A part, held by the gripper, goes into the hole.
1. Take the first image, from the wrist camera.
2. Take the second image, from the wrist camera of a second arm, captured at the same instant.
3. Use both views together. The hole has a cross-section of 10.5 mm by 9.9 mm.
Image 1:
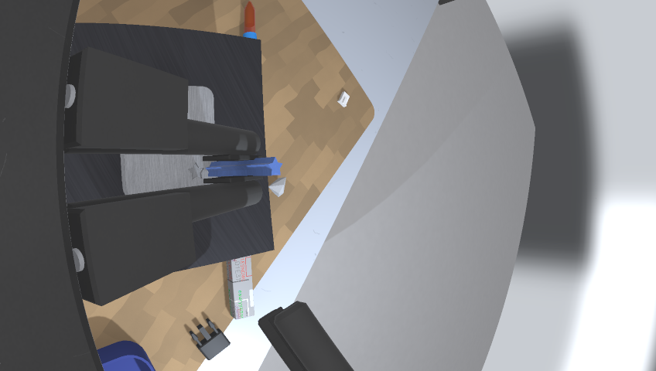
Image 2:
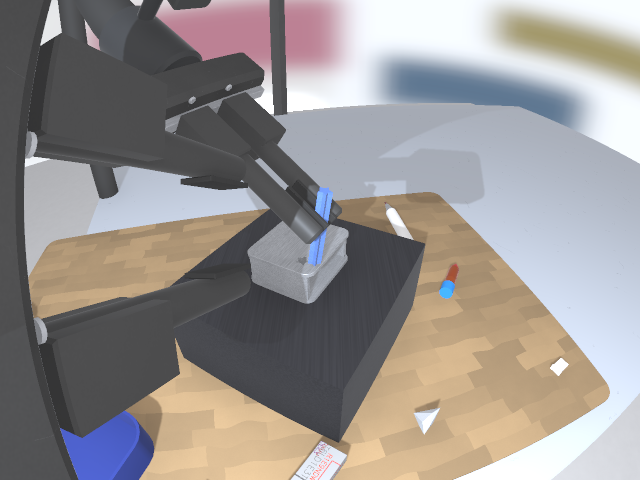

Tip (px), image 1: (211, 169)
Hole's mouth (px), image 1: (196, 171)
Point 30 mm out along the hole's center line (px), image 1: (213, 168)
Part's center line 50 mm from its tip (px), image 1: (263, 167)
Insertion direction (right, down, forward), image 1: [-0.66, 0.00, 0.75]
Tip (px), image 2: (314, 261)
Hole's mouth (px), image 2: (302, 260)
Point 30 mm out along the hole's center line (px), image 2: (301, 224)
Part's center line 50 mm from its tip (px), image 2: (323, 203)
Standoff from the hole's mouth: 2.0 mm
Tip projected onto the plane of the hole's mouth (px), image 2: (314, 264)
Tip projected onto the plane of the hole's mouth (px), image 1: (210, 170)
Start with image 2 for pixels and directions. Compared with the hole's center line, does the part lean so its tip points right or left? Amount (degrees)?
Left, 7°
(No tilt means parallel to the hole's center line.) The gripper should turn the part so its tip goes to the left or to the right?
So the tip goes to the right.
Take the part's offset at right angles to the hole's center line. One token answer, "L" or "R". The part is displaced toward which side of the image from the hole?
R
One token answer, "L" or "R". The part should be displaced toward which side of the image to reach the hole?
L
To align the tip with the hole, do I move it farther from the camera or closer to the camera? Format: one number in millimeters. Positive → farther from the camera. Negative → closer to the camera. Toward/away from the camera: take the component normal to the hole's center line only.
4.7
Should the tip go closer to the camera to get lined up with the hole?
No
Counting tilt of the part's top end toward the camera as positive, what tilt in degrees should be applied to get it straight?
-7°
